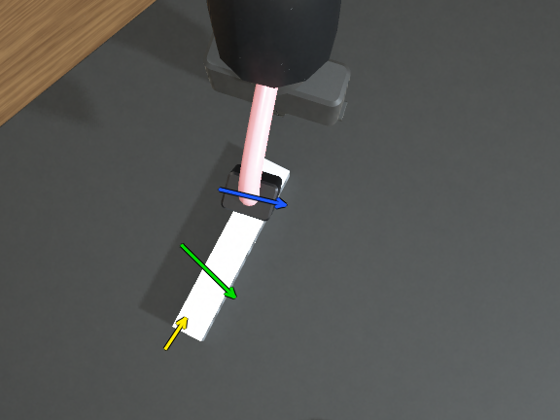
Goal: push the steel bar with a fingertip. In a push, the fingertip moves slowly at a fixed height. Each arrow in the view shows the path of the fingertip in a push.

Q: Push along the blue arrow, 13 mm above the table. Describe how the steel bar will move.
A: It slides, and turns clockwise by about 25° (seen from above).
